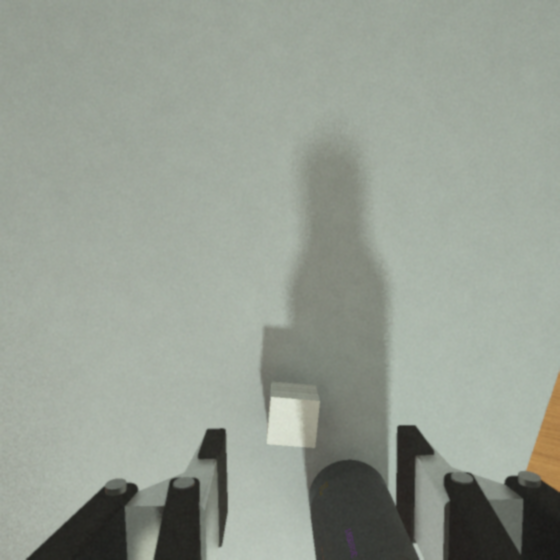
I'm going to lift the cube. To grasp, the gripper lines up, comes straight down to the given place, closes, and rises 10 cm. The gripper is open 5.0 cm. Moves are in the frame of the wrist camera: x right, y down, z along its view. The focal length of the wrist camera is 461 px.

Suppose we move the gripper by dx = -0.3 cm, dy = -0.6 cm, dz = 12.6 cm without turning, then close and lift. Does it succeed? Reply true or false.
false

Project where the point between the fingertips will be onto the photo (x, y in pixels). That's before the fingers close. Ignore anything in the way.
(291, 367)

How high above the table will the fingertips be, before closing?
1.3 cm
